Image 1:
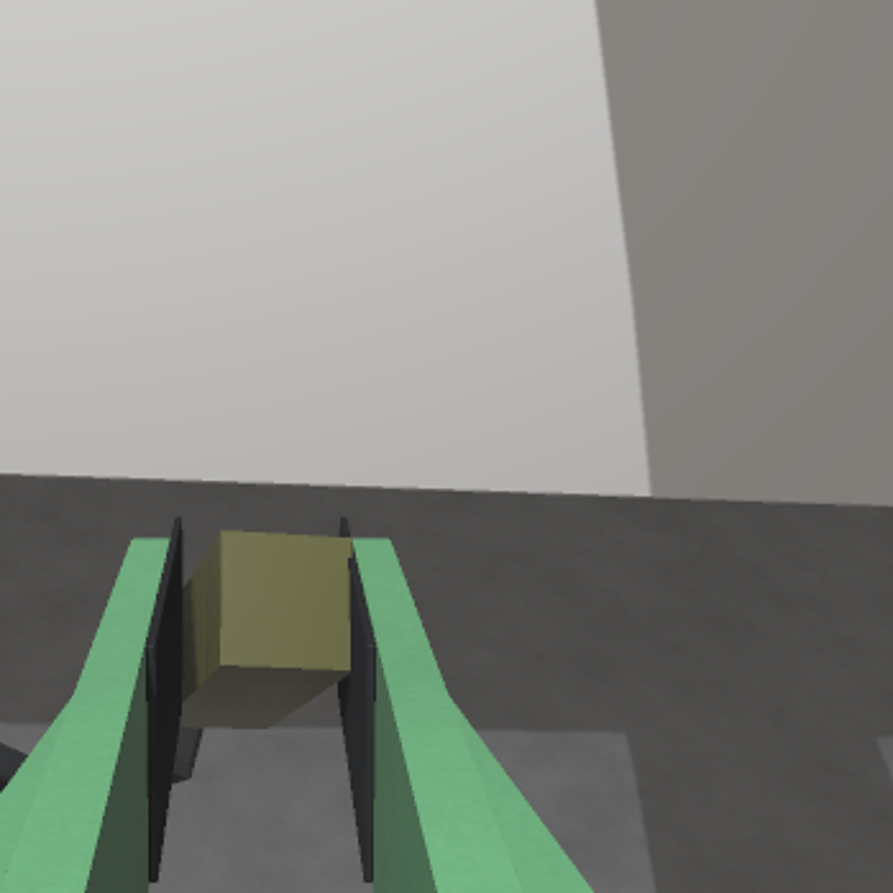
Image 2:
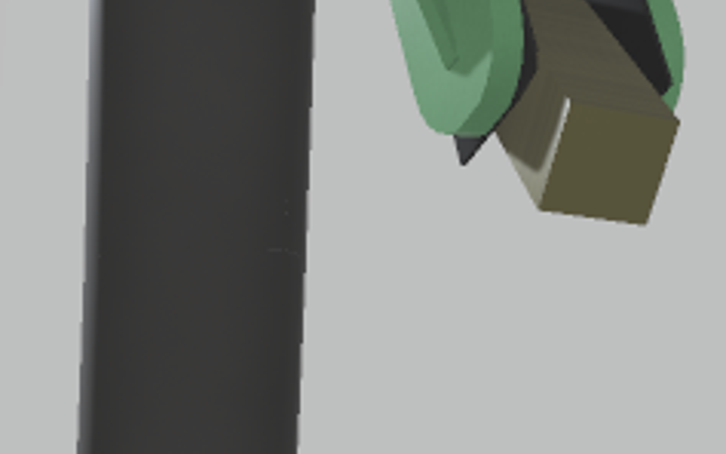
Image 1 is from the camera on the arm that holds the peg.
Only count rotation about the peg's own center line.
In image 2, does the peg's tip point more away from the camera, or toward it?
toward
